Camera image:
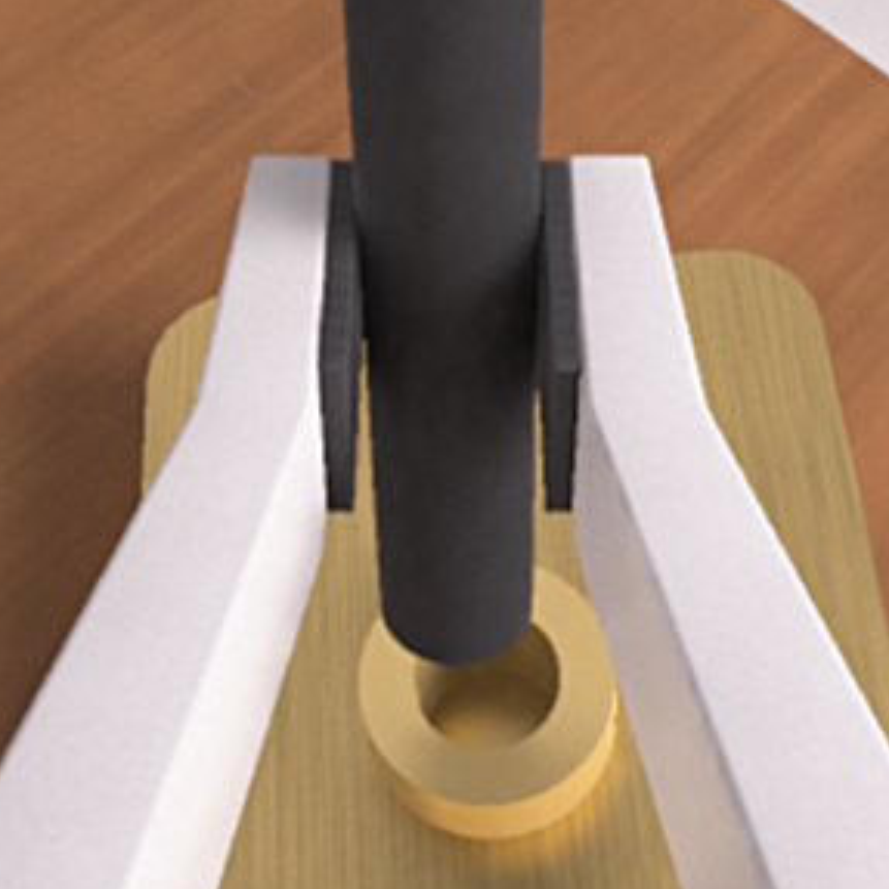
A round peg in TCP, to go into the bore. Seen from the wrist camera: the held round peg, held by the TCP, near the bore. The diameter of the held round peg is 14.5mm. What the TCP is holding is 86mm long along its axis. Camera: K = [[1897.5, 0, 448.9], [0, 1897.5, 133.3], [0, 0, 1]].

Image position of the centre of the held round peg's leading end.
(456, 601)
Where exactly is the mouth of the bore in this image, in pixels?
(486, 676)
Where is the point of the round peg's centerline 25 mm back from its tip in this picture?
(452, 416)
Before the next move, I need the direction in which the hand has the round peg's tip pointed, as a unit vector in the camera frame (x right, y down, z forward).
[0.02, 0.79, 0.61]
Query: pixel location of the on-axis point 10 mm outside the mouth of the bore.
(482, 637)
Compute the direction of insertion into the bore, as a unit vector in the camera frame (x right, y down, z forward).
[0.06, 0.61, 0.79]
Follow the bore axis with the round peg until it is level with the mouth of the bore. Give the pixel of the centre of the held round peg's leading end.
(469, 691)
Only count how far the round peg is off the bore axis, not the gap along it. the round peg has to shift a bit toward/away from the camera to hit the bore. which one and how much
away, 1.3 mm
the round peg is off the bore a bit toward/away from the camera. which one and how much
toward, 1.3 mm
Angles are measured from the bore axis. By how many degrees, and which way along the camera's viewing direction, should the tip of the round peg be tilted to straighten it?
14° away from the camera
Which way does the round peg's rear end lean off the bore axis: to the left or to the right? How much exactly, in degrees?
4° right
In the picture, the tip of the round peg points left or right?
left
